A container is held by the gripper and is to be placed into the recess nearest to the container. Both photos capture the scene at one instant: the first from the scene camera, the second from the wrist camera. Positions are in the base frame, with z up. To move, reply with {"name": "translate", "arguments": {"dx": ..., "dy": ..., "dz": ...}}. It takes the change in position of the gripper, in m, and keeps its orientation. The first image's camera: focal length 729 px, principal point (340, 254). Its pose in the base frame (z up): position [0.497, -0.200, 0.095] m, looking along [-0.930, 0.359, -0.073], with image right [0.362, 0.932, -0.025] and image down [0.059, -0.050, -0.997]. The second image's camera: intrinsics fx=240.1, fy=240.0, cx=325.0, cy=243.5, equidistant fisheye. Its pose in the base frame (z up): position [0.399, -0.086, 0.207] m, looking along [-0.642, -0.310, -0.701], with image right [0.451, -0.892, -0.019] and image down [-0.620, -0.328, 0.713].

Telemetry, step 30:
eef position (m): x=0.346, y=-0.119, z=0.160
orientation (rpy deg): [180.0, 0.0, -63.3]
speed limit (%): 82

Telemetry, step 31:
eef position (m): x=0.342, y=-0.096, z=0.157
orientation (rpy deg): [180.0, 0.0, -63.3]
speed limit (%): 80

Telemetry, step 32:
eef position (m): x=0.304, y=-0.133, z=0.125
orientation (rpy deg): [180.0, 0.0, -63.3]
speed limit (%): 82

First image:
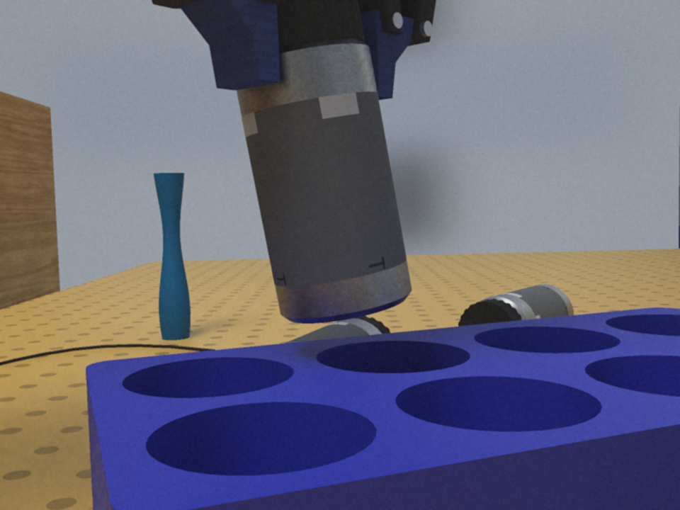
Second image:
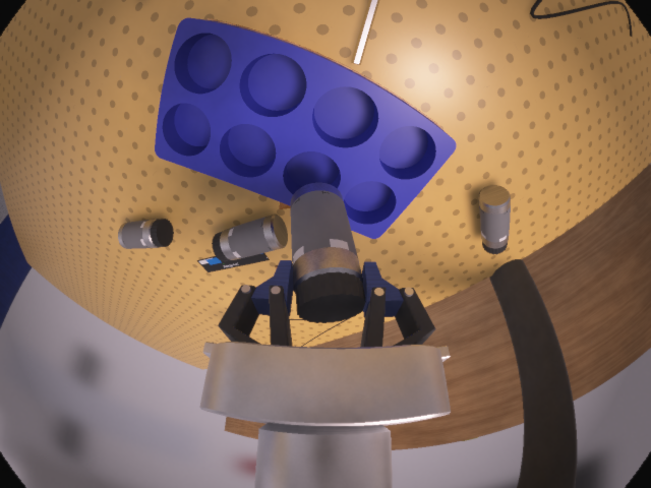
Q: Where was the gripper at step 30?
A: x=0.346, y=-0.119, z=0.160
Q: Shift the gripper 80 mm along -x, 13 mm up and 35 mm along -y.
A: {"name": "translate", "arguments": {"dx": -0.080, "dy": -0.035, "dz": 0.013}}
